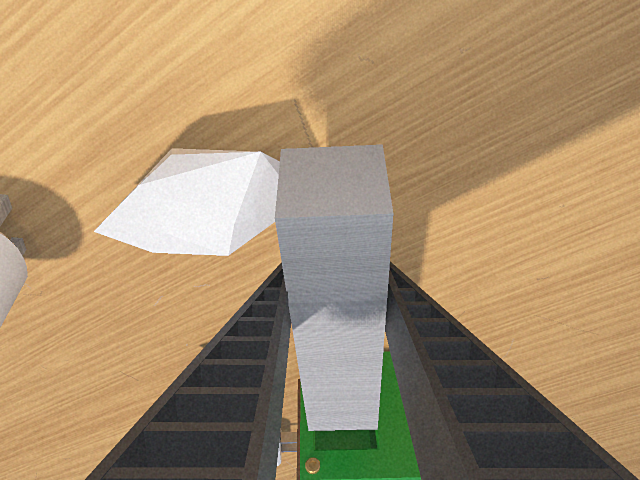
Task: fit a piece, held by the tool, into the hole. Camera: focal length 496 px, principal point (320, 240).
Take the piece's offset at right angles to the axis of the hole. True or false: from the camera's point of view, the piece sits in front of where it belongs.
True

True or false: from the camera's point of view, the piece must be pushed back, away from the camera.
True

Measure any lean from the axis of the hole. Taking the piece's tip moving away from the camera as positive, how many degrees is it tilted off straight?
2°

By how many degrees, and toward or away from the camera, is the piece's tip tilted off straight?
2 degrees, away from the camera.

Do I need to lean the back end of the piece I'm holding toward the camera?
No.

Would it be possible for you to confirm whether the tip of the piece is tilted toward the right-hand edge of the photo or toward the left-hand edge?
It is tilted toward the right-hand edge.

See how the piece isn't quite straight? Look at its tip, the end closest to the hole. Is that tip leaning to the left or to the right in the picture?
Right

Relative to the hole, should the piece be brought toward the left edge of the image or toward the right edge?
It should be brought toward the right edge.

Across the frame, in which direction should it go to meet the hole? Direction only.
right
